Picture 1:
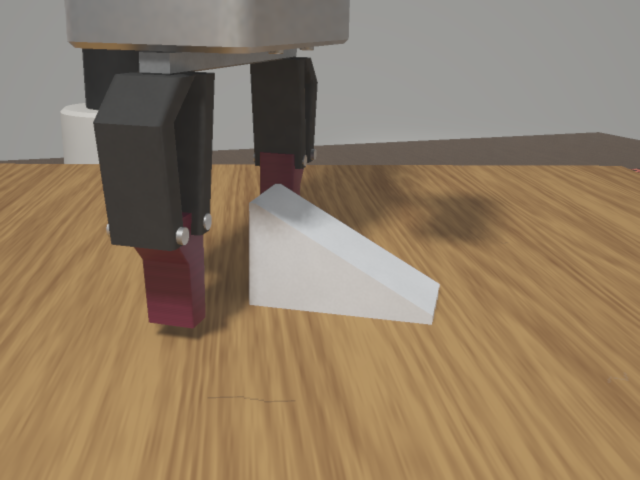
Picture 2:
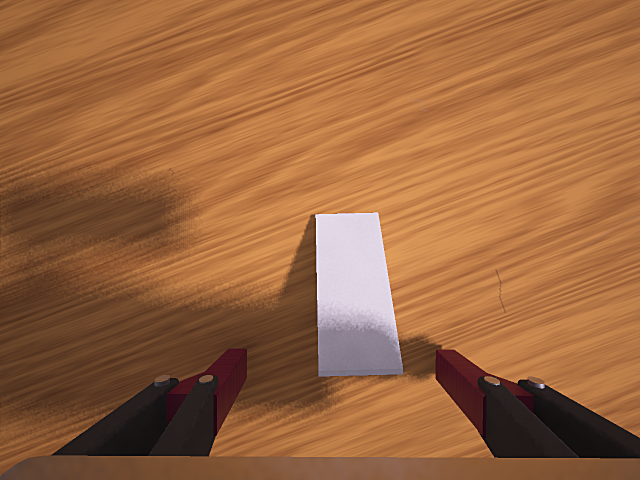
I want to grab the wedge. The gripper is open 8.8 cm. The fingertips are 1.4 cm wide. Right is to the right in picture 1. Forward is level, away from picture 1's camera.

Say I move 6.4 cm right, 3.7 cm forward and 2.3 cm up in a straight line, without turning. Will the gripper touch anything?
Yes
